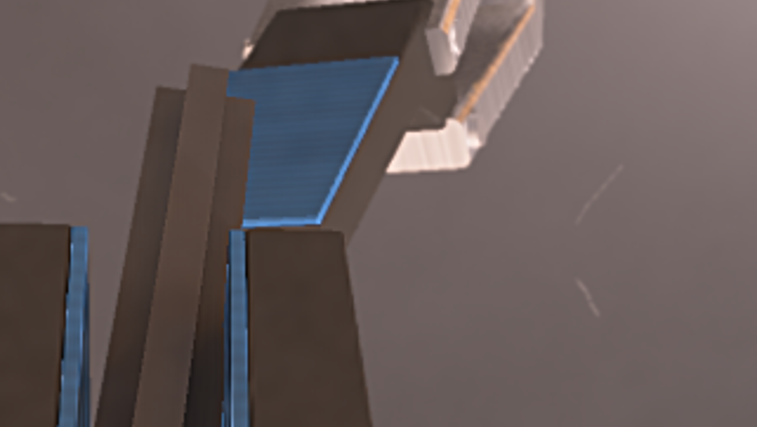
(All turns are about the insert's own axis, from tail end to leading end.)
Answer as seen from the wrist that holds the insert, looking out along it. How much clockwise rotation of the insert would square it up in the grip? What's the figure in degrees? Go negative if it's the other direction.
-5
